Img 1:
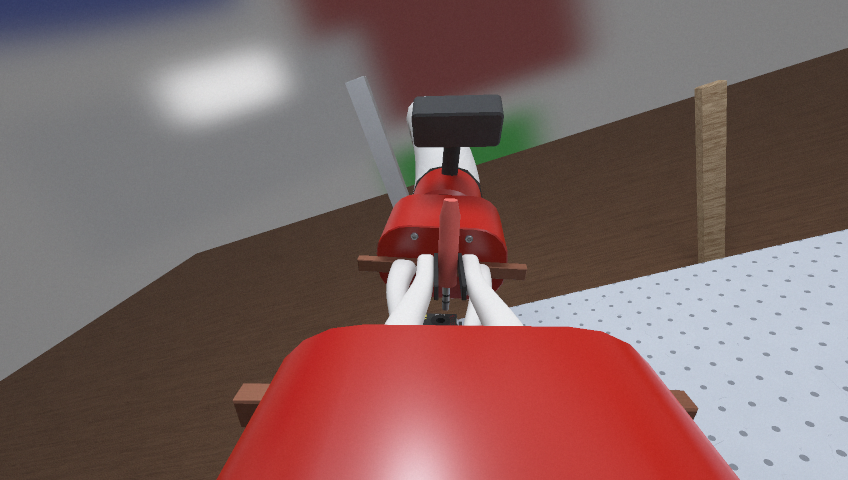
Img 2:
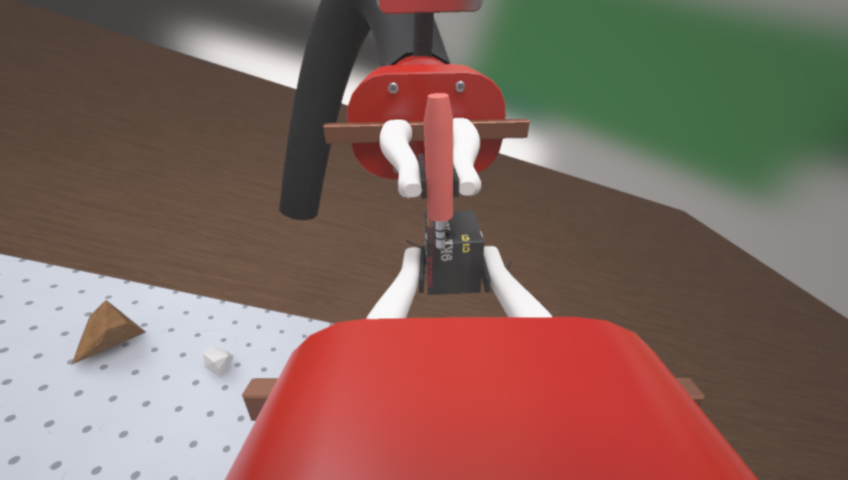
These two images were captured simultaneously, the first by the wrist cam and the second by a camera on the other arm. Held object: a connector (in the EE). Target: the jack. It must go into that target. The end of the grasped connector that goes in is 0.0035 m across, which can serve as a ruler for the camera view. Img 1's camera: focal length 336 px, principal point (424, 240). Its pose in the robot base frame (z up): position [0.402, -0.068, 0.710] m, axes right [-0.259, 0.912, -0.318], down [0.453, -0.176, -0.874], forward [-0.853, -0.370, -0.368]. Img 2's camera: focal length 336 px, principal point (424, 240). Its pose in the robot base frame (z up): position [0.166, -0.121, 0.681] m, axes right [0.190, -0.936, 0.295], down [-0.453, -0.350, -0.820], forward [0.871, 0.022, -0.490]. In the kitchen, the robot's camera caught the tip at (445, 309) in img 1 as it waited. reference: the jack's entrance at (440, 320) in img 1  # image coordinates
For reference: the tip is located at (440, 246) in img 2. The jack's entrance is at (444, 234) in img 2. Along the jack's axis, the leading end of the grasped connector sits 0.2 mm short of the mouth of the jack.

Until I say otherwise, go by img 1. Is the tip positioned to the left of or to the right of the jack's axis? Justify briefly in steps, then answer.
Tip at (445, 309), jack at (440, 320)
Gap along the axis ≈ 0.2 mm
Pushed straight in, it lands at (445, 309)
Its miss has a component of 4.5 px to the right
Scale that way ≈ 2.13 px/mm
Offset = 4.5 / 2.13 = 2.1 mm
Final answer: Right

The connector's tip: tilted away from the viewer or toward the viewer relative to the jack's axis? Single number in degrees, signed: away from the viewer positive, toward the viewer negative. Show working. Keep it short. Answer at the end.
Tip at (445, 309)
50 mm back along its center line: (450, 208)
If it were straight, that would be at (448, 209)
The difference has a component of 1.2 px away from the viewer
At about 0.68 px/mm, that's 1.2 / 0.68 = 1.8 mm
Its rear end leans asin(1.8 / 50) = 2° that way, so its tip points toward the viewer
Final answer: -2

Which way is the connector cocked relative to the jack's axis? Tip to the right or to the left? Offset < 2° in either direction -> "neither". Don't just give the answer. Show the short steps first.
Tip at (445, 309)
50 mm back along its center line: (450, 208)
If it were straight, that would be at (448, 209)
The difference has a component of 1.7 px to the right
At about 2.34 px/mm, that's 1.7 / 2.34 = 0.7 mm
Its rear end leans asin(0.7 / 50) = 1° that way, so its tip points to the left
Final answer: neither

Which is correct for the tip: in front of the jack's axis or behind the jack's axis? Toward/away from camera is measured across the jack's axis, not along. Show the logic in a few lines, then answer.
Img 1: tip at (445, 309), jack at (440, 320)
Img 2: tip at (440, 246), jack at (444, 234)
Let g be the gap along the axis, d the offset away from img 1's camera, and s the offset to the right in img 1
s ≈ 2.1 mm
In img 1 it looks 5.3 mm out along the axis: 0.81 g + 0.58 d = 5.3
In img 2 it looks -4.6 mm out along the axis: 0.85 g - 0.53 d - 0.03 s = -4.6
Solving: g = 0.2 mm, d = 8.9 mm
Final answer: Behind
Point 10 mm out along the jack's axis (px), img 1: (441, 301)
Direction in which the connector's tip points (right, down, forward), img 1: [-0.02, 0.94, 0.35]
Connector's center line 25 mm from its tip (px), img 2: (439, 186)
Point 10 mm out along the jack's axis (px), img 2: (445, 212)
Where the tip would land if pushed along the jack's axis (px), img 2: (440, 247)
